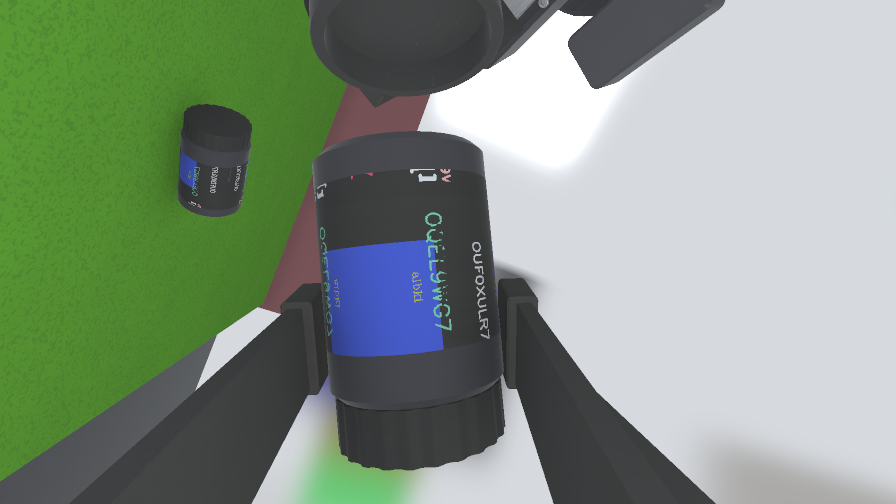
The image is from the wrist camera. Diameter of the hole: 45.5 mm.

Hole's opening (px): x=409, y=44
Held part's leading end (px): x=399, y=155
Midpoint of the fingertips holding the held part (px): x=415, y=321
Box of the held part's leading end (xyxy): [320, 131, 474, 173]
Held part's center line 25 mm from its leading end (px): x=407, y=251
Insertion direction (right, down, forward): [-0.10, -0.97, 0.20]
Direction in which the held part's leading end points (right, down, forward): [-0.09, -0.99, 0.04]
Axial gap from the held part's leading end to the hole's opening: 32.6 mm
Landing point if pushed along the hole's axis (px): x=390, y=45
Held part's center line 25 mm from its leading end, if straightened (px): x=406, y=250

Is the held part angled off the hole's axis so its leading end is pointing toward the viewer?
Yes

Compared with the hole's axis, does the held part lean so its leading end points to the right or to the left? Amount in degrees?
0.3° left
